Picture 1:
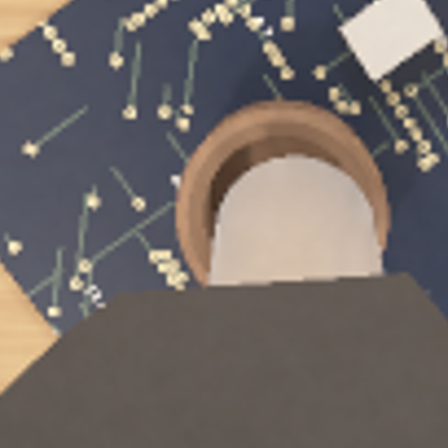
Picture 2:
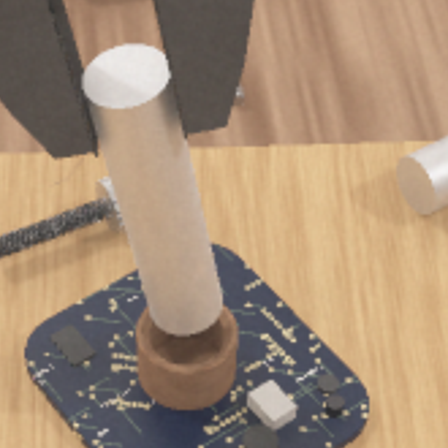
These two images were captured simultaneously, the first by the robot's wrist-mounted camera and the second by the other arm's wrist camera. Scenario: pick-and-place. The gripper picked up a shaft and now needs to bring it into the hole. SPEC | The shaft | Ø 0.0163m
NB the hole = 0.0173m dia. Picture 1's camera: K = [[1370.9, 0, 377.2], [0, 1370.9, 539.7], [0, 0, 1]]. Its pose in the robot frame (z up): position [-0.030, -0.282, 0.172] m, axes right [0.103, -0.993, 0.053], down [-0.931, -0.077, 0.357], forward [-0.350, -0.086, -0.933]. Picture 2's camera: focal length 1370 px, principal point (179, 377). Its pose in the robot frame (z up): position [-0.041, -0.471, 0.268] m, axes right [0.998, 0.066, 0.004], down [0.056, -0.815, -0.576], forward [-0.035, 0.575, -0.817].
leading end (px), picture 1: (295, 236)
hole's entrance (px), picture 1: (282, 219)
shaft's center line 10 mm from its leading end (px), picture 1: (296, 269)
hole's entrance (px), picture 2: (186, 330)
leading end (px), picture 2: (186, 305)
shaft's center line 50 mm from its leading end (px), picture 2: (145, 148)
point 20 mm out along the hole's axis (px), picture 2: (187, 274)
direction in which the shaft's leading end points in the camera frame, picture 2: [0.16, 0.56, 0.81]
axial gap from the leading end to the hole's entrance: 11.1 mm
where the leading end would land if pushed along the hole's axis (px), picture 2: (186, 335)
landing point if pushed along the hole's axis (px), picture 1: (296, 221)
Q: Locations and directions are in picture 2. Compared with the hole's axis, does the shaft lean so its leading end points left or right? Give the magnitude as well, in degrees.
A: right, 10 deg
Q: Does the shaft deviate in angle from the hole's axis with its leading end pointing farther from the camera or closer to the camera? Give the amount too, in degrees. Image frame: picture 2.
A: farther, 1 deg
